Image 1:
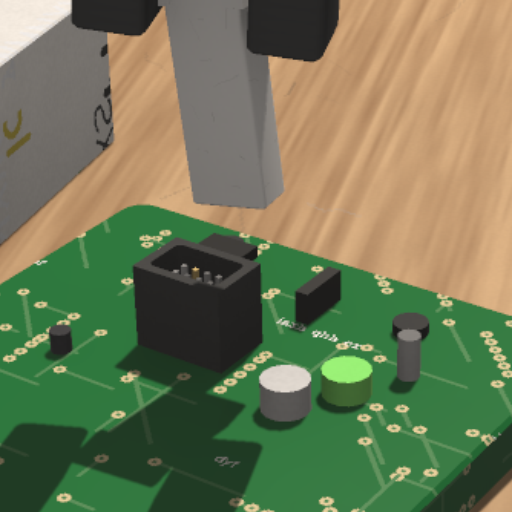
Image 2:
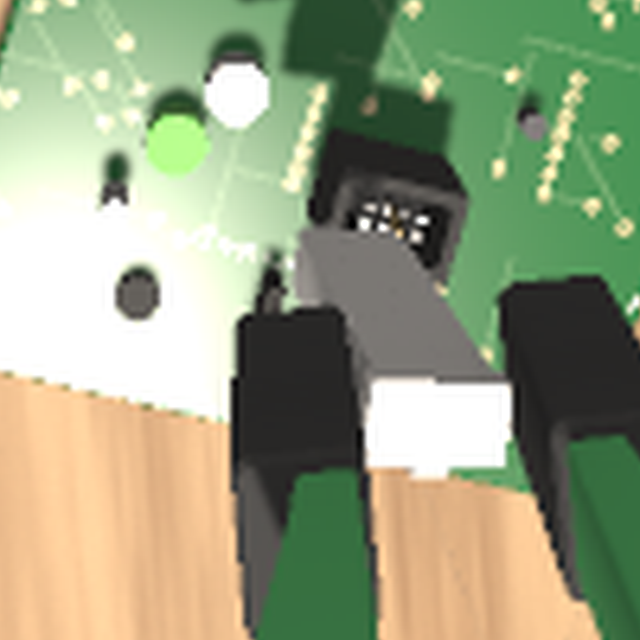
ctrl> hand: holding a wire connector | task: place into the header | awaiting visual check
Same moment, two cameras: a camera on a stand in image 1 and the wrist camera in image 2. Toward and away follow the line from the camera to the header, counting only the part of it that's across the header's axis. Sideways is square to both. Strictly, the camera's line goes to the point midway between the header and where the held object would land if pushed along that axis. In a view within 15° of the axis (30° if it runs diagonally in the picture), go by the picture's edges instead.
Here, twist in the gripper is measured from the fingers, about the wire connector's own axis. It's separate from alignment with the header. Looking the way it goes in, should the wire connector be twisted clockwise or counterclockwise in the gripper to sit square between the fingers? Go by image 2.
It should be twisted counterclockwise in the gripper.

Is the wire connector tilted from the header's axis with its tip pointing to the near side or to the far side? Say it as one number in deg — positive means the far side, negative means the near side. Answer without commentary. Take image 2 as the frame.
-4.5

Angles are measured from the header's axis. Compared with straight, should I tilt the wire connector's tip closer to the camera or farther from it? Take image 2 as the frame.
Farther from the camera.

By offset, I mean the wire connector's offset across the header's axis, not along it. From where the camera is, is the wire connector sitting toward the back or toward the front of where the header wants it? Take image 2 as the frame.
front

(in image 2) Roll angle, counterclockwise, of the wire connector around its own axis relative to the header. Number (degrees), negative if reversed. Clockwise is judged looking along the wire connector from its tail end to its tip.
8.9

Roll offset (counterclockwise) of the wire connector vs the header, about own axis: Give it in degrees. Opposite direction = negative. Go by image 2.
8.9

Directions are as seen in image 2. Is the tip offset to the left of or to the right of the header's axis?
Left

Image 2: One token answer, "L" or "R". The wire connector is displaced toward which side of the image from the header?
L

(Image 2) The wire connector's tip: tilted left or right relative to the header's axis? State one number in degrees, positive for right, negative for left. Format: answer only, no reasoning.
-5.4

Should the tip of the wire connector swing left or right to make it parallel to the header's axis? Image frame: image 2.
Right
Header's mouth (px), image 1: (196, 264)
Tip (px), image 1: (239, 198)
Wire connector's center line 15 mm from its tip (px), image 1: (224, 92)
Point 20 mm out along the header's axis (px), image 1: (190, 133)
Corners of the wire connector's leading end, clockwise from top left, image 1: (192, 204), (214, 185), (286, 191), (265, 210)
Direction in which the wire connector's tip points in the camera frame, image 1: [0.10, 0.88, 0.46]
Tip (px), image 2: (346, 259)
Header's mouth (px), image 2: (396, 227)
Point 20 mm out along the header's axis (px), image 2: (432, 311)
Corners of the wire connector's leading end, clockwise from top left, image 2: (298, 226), (402, 229), (393, 292), (289, 289)
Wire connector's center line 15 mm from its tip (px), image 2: (388, 334)
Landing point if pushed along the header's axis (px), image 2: (329, 210)
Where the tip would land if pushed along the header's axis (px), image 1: (241, 279)

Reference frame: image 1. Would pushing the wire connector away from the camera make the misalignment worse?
No

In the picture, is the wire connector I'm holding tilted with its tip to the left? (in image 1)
No

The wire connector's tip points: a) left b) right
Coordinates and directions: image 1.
b
